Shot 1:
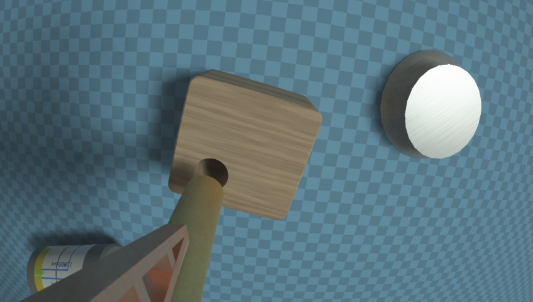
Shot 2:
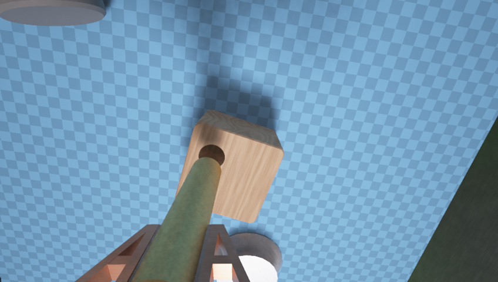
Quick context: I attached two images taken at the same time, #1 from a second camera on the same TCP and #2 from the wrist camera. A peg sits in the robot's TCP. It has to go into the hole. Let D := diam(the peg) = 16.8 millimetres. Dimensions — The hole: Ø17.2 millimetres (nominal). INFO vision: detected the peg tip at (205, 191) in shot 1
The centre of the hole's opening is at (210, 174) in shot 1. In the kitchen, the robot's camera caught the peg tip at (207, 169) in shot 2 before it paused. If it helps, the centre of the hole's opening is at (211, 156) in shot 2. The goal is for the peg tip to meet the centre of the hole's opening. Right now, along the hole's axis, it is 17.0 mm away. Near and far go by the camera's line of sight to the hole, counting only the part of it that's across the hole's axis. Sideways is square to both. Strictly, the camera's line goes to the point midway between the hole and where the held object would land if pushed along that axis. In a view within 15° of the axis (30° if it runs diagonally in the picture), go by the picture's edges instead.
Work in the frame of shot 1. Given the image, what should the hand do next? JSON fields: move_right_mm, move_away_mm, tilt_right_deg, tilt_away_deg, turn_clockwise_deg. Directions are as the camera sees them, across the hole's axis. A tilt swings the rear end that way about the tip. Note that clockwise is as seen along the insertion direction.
{"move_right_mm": -0.2, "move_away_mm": 0.1, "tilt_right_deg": 0, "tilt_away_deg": 0, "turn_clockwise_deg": 0}
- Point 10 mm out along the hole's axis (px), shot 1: (207, 183)
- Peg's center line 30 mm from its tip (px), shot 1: (191, 230)
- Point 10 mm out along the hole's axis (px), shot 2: (209, 163)
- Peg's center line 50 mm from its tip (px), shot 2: (183, 232)
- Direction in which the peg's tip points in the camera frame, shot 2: [-0.01, -0.34, 0.94]
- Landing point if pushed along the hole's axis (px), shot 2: (211, 157)
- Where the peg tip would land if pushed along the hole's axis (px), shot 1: (211, 174)
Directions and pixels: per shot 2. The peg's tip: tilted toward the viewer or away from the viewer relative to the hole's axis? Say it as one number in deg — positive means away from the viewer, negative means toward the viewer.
0
